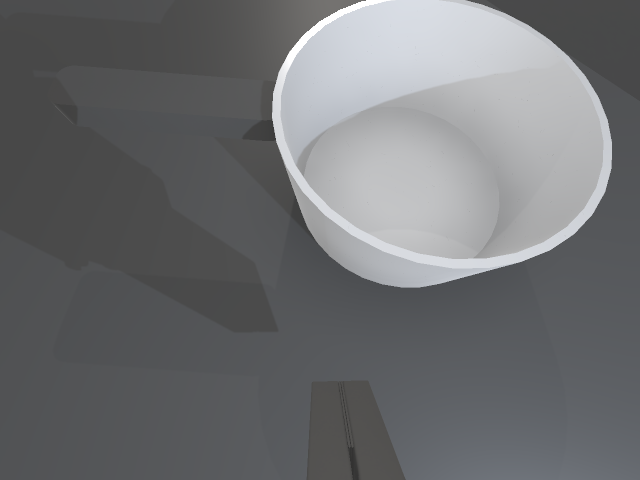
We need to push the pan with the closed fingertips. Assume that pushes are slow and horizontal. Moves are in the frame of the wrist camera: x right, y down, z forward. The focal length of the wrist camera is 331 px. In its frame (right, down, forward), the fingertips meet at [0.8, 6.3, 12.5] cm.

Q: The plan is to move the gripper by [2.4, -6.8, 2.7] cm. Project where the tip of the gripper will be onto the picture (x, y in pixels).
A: [388, 229]

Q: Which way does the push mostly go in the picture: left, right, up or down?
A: up

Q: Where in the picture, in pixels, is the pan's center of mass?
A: [402, 162]

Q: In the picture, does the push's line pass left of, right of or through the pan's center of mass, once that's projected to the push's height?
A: Through it

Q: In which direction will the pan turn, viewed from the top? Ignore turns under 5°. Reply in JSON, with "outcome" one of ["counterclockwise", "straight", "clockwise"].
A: {"outcome": "straight"}

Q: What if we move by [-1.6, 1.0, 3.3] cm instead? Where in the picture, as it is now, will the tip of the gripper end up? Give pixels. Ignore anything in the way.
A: [302, 393]

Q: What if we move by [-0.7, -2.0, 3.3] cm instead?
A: [320, 331]
